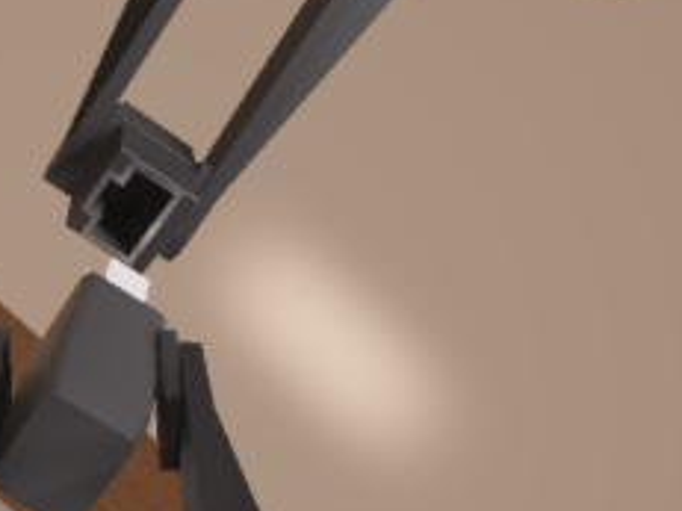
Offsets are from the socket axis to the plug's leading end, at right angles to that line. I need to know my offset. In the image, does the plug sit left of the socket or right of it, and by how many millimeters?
Left of it, 2.4 mm

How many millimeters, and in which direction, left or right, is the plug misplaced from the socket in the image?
2.4 mm, left

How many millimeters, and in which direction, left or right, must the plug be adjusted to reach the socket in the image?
2.4 mm, right

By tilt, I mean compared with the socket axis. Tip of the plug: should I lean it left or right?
Left.

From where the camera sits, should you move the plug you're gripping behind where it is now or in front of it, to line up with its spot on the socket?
In front

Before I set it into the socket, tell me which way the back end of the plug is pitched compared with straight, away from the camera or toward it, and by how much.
Toward the camera by 3°
